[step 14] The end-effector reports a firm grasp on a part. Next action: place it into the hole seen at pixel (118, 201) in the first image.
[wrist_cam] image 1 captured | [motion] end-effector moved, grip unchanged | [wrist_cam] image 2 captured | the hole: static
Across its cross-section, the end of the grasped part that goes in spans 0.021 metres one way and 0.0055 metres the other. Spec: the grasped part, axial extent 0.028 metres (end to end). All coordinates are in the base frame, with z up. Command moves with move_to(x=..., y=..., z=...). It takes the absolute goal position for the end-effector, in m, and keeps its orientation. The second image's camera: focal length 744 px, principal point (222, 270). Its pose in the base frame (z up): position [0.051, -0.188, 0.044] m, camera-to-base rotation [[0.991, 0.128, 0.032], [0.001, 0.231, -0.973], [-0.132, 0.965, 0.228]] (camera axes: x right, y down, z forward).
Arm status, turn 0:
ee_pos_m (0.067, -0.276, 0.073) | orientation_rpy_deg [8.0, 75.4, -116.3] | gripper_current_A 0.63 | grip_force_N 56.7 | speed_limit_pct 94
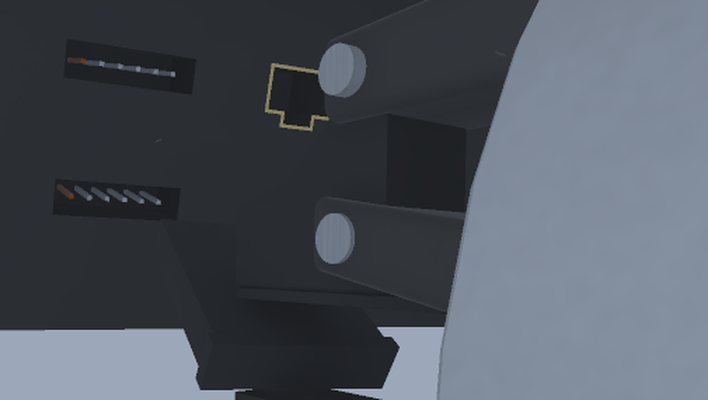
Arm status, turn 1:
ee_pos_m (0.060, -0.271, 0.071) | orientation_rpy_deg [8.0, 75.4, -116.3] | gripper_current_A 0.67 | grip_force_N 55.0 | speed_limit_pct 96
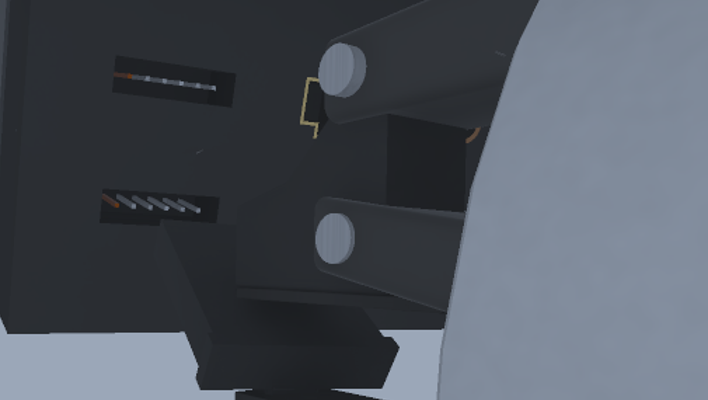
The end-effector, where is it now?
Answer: (0.060, -0.271, 0.071)

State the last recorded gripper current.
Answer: 0.67 A

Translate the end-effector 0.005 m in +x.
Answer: move_to(x=0.065, y=-0.271, z=0.071)
